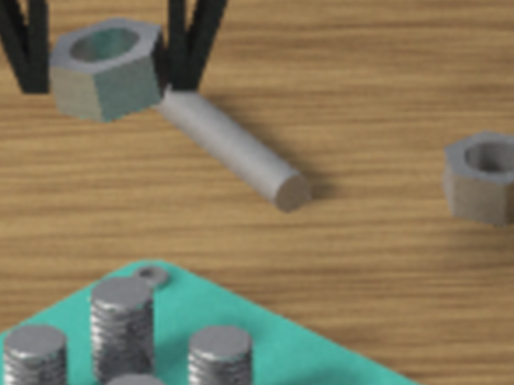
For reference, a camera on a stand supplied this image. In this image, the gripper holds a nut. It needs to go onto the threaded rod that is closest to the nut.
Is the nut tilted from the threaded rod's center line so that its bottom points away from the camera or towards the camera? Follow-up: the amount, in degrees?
3° towards
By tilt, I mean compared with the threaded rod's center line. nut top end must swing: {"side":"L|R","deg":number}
{"side":"R","deg":11}
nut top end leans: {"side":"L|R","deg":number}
{"side":"L","deg":11}
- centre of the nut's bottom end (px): (116, 94)
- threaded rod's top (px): (121, 291)
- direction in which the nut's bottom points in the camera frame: [0.17, 0.86, 0.48]
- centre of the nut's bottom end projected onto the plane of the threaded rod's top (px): (121, 297)
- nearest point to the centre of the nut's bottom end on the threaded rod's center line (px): (116, 88)
